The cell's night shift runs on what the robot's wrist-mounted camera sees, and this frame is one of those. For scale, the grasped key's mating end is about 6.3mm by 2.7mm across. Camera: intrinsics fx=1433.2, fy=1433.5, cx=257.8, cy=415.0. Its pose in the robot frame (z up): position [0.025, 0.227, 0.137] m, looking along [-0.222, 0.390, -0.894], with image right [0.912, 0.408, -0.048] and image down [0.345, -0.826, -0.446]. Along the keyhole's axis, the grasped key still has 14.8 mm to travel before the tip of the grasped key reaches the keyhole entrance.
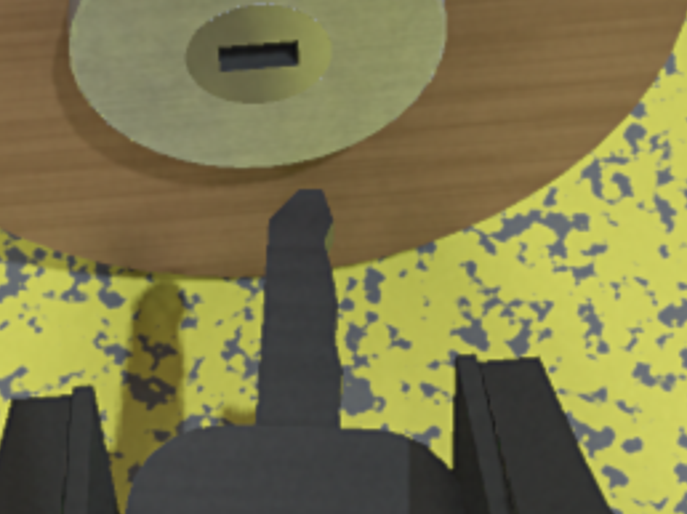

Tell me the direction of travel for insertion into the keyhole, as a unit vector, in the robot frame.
[-0.47, 0.88, 0.00]
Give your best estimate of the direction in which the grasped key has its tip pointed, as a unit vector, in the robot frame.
[-0.36, 0.93, -0.06]
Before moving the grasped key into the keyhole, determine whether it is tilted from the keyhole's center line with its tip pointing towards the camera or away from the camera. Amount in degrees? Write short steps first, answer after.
If it were straight, the grasped key would be seen about 55° from end-on
It's seen about 52° from end-on
Its rear end leans 55 - 52 = 3° towards the camera, so its tip points away from the camera
Answer: away, 3°
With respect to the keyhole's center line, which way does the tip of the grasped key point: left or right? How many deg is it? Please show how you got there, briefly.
Tip at [311, 200]
20 mm back along its center line: [300, 419]
If it were straight, that would be at [333, 426]
The difference has a component of 32.8 px left
At about 13.81 px/mm, that's 32.8 / 13.81 = 2.4 mm
Its rear end leans asin(2.4 / 20) = 7° that way, so its tip points right
Answer: right, 7°
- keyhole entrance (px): [258, 56]
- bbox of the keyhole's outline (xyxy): [217, 39, 299, 71]
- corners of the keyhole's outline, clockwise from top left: [217, 46], [298, 39], [299, 65], [220, 71]
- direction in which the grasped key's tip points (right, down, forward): [0.06, -0.87, 0.50]
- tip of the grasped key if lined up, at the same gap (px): [271, 202]
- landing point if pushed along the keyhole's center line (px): [296, 54]
